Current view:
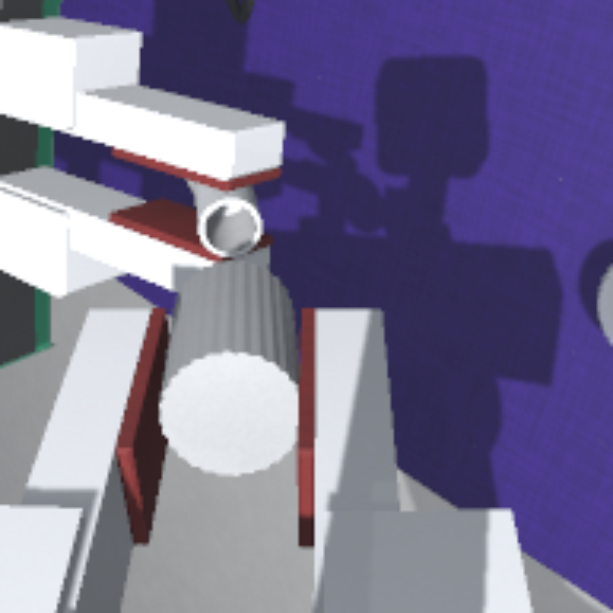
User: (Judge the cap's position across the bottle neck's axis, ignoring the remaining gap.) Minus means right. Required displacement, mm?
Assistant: -2.0 mm
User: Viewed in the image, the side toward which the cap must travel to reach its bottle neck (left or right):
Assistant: Right
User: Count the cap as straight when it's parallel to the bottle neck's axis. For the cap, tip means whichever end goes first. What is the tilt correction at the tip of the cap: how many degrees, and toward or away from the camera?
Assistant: 3° toward the camera
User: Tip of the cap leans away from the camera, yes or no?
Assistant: Yes
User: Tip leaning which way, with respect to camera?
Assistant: Away from the camera.
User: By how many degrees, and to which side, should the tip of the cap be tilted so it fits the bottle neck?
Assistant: 4° to the left
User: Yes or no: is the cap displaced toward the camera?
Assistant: No
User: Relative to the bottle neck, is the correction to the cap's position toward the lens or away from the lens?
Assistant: Toward the lens
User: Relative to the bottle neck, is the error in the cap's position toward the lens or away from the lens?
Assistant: Away from the lens
